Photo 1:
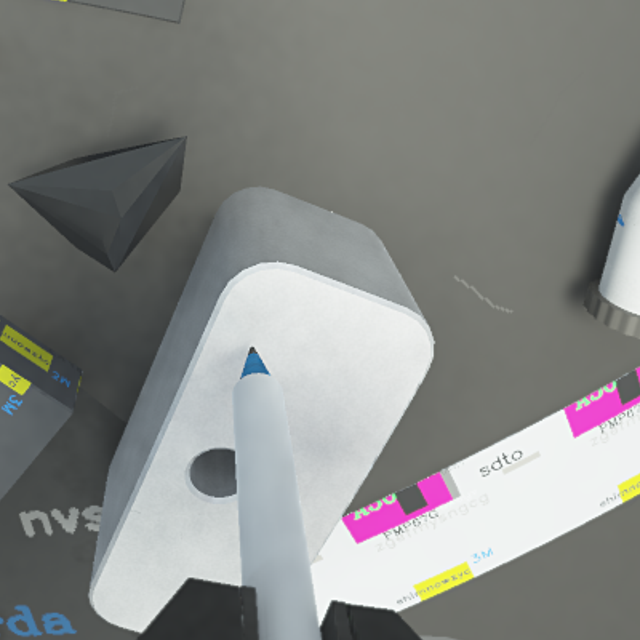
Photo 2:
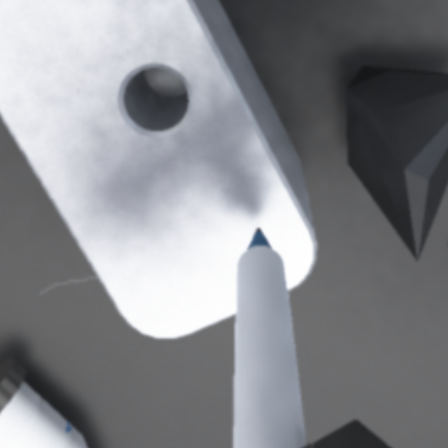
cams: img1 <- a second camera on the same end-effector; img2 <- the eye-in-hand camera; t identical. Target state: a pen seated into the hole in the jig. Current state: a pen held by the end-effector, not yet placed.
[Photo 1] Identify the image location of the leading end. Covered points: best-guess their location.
(252, 348)
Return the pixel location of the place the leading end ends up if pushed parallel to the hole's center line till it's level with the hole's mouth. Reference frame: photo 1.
(251, 341)
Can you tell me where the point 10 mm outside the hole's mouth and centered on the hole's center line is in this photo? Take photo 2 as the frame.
(149, 112)
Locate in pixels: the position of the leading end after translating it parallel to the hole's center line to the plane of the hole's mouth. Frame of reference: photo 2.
(258, 223)
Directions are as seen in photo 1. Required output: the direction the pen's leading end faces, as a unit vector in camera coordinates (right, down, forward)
[0.01, -0.38, 0.93]
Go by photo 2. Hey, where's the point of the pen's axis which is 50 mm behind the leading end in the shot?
(264, 351)
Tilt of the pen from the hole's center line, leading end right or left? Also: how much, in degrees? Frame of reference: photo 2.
left, 1 degree
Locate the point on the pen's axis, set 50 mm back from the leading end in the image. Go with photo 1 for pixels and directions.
(267, 492)
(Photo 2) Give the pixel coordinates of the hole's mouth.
(155, 101)
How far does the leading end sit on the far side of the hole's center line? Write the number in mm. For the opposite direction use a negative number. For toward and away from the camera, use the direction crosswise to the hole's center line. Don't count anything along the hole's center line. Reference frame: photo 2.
24
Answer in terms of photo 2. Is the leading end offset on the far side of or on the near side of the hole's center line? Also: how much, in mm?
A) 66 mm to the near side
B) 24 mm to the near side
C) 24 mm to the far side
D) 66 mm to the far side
C
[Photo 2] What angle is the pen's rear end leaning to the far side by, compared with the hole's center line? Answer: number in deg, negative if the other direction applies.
0
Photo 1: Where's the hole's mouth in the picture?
(220, 476)
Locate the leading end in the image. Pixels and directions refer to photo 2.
(258, 228)
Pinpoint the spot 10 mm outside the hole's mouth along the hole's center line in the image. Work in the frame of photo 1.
(221, 502)
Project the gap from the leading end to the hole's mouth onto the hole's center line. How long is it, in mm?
3 mm
